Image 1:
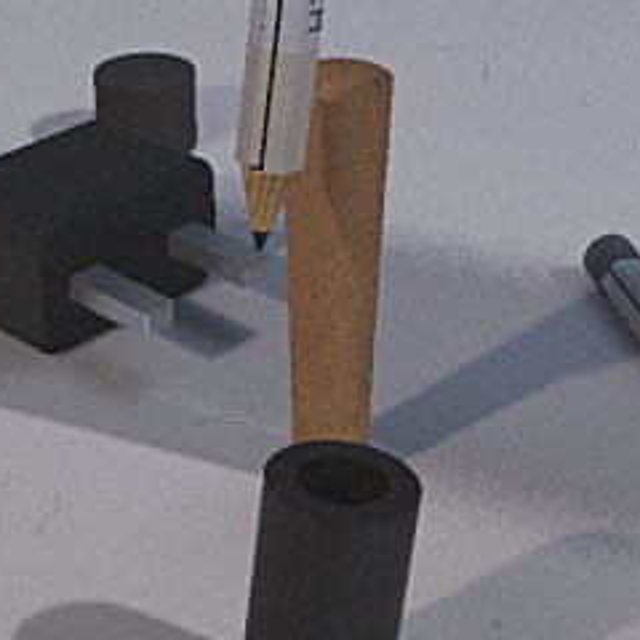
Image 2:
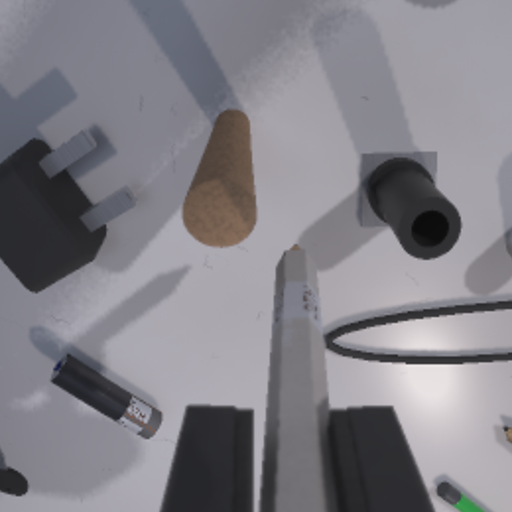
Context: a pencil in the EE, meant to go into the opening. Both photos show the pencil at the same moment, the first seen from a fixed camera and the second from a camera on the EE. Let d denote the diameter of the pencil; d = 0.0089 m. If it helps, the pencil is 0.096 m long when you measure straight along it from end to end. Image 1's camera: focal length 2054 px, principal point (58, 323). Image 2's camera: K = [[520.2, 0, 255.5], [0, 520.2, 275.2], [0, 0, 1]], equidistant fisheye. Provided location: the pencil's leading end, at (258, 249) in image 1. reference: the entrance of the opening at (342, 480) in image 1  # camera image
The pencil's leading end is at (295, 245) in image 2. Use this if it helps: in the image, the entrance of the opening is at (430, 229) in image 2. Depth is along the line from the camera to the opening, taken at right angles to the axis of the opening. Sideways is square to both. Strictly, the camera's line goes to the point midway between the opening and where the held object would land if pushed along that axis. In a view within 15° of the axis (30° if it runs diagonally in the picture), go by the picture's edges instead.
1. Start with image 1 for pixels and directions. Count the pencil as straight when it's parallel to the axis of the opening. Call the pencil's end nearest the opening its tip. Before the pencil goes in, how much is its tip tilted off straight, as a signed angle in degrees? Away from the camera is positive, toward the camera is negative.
-3°

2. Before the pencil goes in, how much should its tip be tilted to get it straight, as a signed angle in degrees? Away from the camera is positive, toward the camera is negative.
+3°

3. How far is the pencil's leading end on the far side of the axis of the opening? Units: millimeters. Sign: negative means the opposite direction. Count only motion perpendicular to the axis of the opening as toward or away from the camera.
35.0

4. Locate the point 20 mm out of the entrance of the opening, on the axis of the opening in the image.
(363, 327)

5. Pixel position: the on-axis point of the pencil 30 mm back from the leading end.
(285, 23)

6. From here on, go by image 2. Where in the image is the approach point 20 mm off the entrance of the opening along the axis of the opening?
(454, 260)

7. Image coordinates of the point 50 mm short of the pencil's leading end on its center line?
(297, 366)

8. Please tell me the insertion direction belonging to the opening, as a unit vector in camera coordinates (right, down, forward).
[0.01, -0.45, 0.89]

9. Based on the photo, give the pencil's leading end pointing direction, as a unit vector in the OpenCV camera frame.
[0.06, -0.43, 0.90]

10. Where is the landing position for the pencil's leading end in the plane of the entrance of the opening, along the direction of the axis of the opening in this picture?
(292, 227)

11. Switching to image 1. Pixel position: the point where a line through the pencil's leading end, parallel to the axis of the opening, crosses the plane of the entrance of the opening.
(249, 331)
